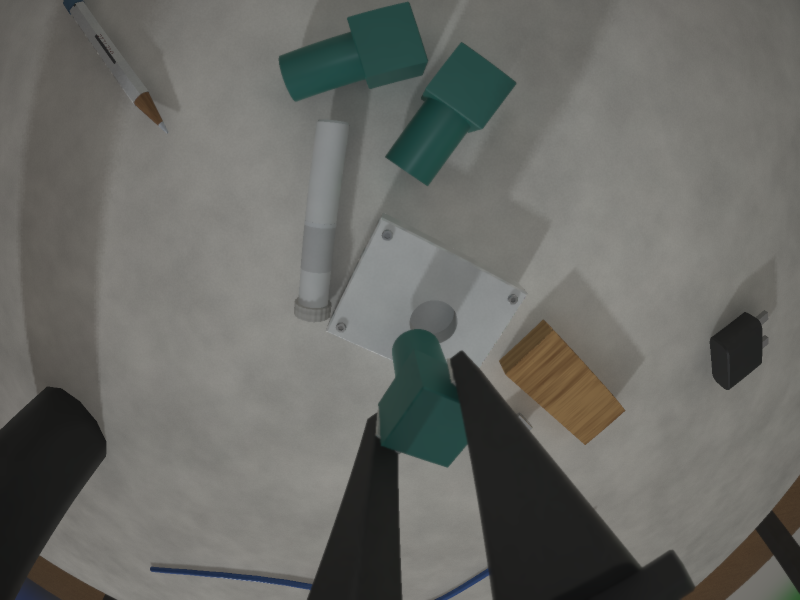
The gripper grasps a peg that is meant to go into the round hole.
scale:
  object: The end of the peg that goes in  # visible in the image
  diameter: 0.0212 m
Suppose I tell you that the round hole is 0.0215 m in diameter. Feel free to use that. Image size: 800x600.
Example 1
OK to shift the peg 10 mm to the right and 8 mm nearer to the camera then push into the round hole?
No. Tilt the peg's back end 4° to the left, pivoting on its tip. Then make that move, and push it straight in.
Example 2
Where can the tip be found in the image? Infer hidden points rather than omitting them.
[416, 350]
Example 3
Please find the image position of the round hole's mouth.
[433, 322]
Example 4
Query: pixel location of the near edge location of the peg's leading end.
[412, 329]
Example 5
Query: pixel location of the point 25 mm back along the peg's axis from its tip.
[424, 382]
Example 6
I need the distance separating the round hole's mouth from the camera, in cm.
17.5 cm
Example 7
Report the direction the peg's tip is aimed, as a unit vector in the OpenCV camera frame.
[-0.09, -0.36, 0.93]
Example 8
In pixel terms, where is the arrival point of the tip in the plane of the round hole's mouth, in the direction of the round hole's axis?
[415, 341]
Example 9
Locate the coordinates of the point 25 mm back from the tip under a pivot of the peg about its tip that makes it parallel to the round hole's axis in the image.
[419, 382]
